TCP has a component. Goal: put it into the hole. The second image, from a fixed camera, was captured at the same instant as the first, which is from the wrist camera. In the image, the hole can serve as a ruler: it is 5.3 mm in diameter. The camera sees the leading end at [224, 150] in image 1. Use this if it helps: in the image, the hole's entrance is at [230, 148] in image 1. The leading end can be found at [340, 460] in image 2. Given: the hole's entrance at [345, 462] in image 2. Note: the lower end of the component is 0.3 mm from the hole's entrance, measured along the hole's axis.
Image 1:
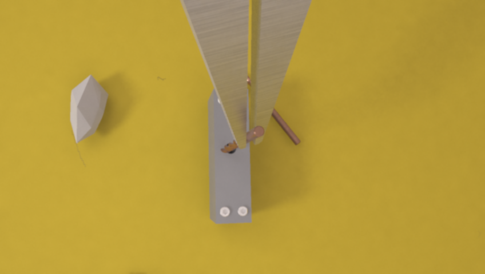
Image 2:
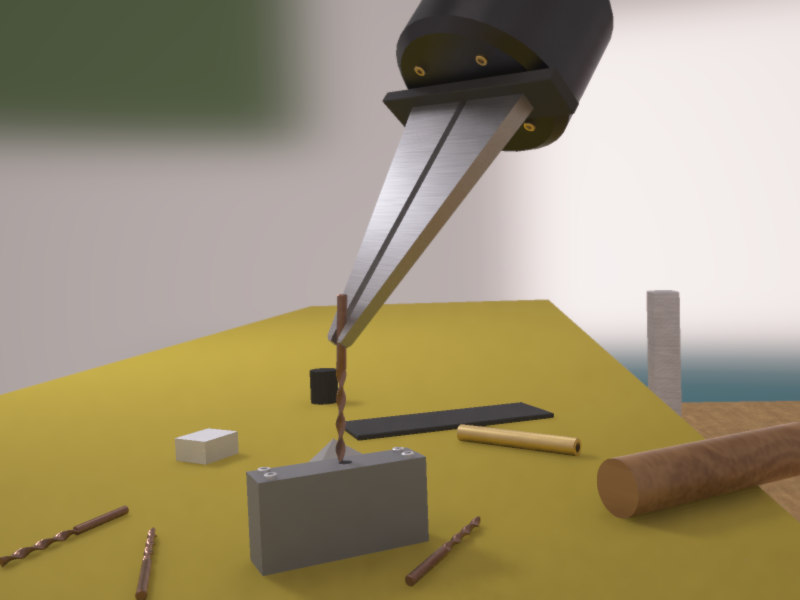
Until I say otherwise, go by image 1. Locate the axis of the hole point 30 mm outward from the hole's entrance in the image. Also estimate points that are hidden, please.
[240, 142]
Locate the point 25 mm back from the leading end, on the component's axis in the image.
[235, 143]
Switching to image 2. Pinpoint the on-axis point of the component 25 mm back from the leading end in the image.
[341, 394]
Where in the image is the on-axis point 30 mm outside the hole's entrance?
[342, 381]
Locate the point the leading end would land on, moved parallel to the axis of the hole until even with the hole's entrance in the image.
[340, 460]
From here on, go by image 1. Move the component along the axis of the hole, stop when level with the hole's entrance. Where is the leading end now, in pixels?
[224, 150]
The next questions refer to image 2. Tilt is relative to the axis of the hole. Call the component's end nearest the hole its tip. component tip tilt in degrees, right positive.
-3
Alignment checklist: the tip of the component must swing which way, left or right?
right
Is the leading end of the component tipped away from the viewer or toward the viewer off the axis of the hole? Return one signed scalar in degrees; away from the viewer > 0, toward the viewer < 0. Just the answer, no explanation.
+3
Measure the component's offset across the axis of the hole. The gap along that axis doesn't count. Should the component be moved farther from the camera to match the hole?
No
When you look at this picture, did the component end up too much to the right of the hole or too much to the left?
left
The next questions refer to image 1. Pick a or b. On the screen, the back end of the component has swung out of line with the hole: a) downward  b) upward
b
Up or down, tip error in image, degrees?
Down 2°
